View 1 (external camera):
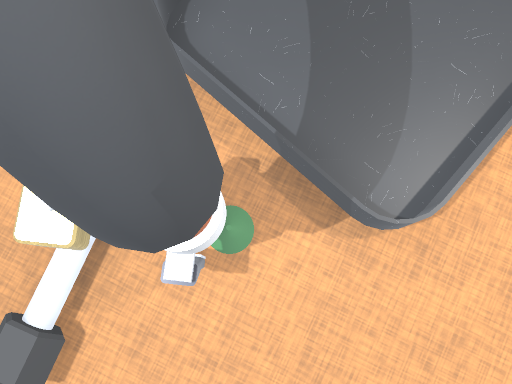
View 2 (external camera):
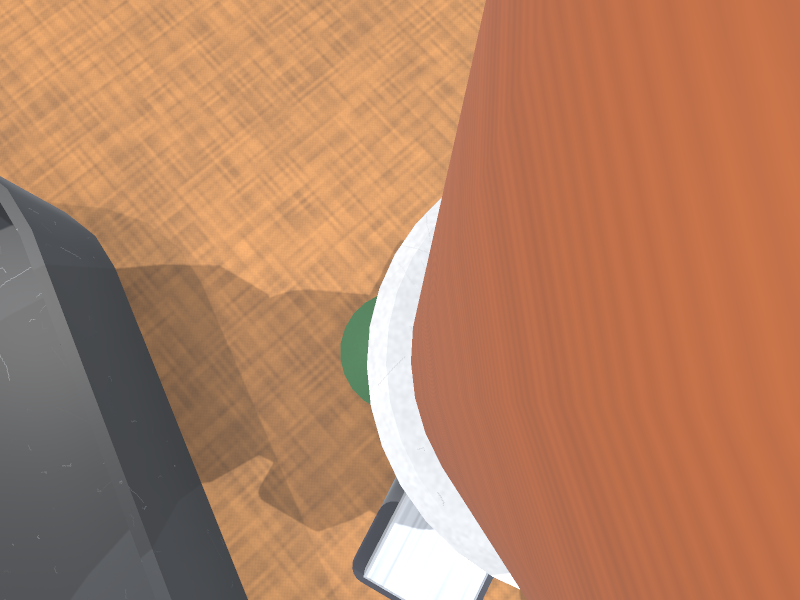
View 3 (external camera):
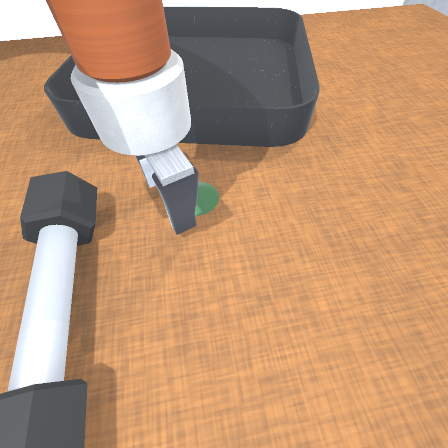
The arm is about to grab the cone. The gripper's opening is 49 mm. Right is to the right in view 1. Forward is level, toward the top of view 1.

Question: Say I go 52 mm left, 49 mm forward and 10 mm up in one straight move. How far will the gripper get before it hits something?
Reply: About 60 mm
